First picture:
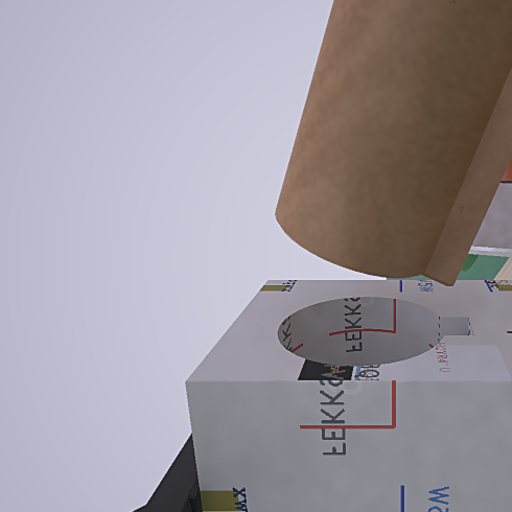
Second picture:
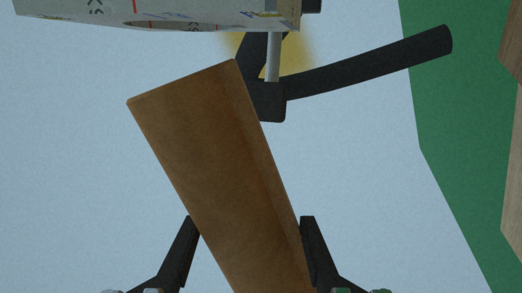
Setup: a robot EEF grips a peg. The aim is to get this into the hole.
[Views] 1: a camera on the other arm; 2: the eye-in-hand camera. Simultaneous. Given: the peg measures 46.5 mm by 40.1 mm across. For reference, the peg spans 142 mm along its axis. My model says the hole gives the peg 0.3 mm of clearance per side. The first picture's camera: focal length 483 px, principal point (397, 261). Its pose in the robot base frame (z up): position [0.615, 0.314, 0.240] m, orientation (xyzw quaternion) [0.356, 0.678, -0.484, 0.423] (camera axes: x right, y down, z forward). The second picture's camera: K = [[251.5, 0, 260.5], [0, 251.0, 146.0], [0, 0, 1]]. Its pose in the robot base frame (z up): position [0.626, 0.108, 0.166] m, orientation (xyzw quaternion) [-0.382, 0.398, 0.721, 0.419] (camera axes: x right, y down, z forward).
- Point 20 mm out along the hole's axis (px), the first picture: (360, 246)
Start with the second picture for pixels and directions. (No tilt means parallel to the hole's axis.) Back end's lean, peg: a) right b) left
a
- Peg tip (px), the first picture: (355, 238)
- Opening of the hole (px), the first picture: (362, 325)
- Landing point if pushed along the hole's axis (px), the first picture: (357, 316)
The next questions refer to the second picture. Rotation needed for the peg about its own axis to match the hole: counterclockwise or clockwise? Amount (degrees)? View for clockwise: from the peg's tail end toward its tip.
14° counterclockwise
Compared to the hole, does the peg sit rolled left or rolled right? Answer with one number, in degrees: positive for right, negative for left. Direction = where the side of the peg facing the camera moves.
+14
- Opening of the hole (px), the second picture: (180, 26)
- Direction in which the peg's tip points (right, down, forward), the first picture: [-0.34, 0.87, 0.36]
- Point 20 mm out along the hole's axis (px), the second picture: (184, 78)
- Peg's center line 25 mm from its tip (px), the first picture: (389, 140)
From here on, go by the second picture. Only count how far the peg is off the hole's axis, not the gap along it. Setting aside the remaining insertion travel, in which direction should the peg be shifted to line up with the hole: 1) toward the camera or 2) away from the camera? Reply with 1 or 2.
2
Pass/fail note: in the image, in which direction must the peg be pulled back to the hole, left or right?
Right
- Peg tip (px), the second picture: (173, 81)
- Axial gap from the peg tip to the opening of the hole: 20.6 mm
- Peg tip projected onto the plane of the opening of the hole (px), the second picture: (167, 25)
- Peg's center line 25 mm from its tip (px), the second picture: (199, 135)
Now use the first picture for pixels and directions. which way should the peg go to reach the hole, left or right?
right
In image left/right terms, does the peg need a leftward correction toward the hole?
No
